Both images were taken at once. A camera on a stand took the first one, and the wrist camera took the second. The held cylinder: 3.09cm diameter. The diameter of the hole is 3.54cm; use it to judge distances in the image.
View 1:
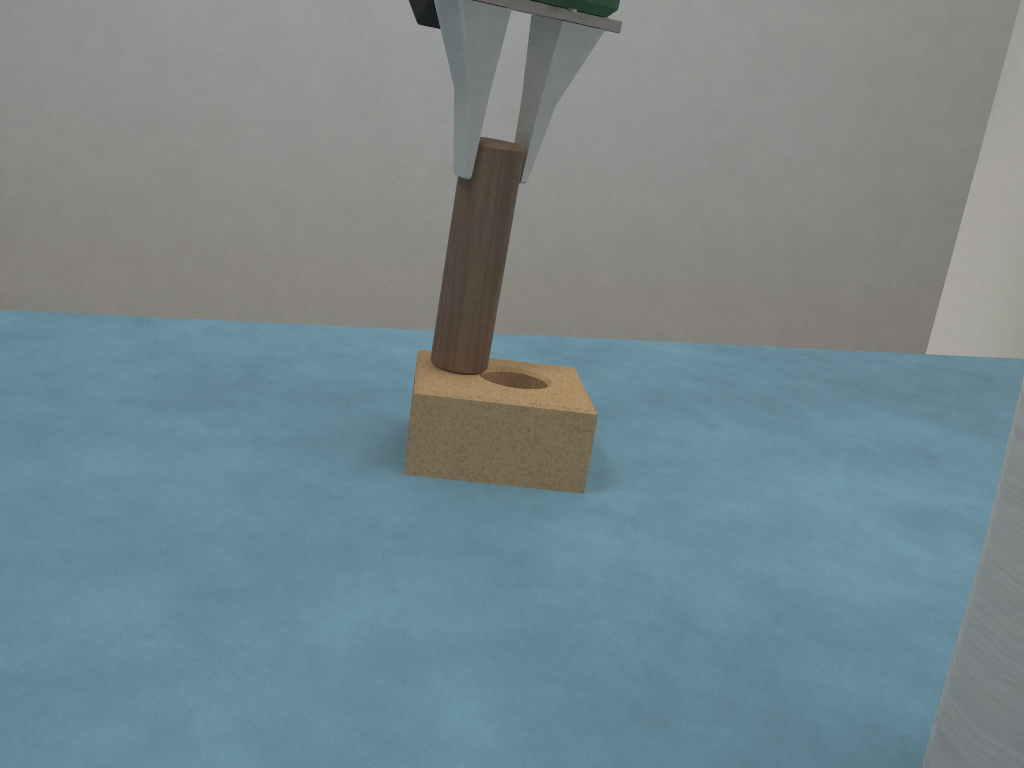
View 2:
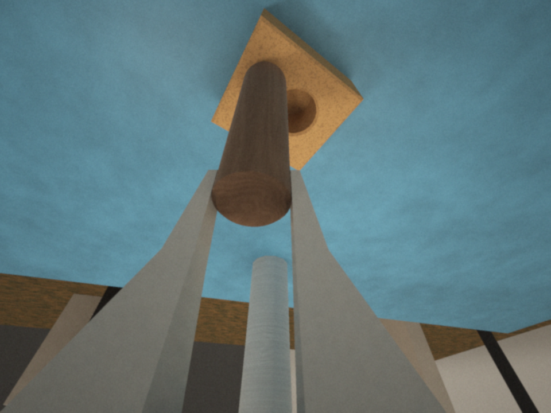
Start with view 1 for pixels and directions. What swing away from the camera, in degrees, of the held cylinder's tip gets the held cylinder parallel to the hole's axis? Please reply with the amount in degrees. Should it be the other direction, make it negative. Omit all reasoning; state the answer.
-3

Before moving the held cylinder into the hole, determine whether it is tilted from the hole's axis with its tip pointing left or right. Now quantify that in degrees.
Left, 2°

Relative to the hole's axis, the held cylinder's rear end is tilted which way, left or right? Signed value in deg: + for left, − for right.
-2

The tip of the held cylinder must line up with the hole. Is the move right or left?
Right

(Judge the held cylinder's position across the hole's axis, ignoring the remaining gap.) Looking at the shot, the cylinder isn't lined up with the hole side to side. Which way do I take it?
Right

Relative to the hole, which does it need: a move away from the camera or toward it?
toward

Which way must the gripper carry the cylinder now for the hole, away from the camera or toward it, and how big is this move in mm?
Toward the camera, 3.4 mm.
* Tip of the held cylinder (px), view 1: [458, 366]
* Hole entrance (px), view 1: [515, 377]
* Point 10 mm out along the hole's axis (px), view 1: [518, 359]
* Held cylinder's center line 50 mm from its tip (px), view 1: [473, 275]
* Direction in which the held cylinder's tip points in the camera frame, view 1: [-0.17, 0.93, 0.32]
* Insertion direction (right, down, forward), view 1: [-0.14, 0.95, 0.28]
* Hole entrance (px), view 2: [294, 113]
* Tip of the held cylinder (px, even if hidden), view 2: [265, 84]
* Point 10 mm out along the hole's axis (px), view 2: [294, 119]
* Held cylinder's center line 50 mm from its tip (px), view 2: [261, 118]
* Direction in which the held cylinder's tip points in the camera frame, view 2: [0.01, -0.74, 0.67]
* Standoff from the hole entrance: 0.9 mm
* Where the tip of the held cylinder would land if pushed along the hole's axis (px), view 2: [265, 84]
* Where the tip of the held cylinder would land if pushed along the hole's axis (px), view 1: [458, 368]

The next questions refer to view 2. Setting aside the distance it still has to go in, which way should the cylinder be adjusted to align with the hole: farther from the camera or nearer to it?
Farther
